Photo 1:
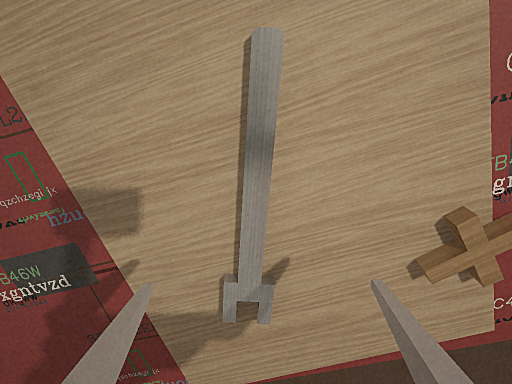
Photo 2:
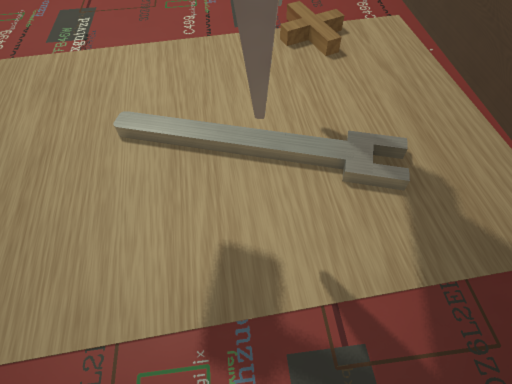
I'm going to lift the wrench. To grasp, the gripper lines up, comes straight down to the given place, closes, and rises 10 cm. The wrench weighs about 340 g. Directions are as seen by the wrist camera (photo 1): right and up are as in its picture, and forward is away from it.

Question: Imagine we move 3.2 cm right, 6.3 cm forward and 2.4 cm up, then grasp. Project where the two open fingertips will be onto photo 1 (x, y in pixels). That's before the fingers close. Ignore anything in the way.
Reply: [231, 221] and [381, 218]

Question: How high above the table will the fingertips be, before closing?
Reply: 0.7 cm

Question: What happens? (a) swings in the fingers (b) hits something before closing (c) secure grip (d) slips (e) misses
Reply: c

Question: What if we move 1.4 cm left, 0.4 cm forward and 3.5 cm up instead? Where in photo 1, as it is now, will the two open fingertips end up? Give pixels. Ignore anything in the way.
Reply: [128, 212] and [338, 208]

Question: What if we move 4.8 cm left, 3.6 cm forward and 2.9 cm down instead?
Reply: [95, 315] and [267, 312]

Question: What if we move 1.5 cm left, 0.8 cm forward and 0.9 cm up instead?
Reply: [129, 263] and [334, 259]

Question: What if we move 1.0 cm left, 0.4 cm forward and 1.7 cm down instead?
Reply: [136, 317] and [346, 314]
